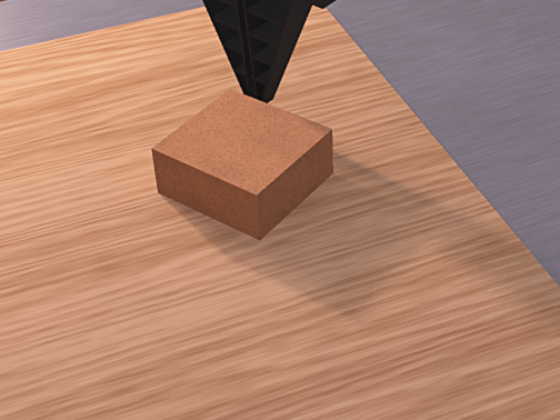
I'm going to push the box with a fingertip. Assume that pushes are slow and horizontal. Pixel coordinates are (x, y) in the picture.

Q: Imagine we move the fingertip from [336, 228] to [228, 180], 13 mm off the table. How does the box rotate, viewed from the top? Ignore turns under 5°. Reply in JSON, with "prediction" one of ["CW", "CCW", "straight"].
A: {"prediction": "CW"}
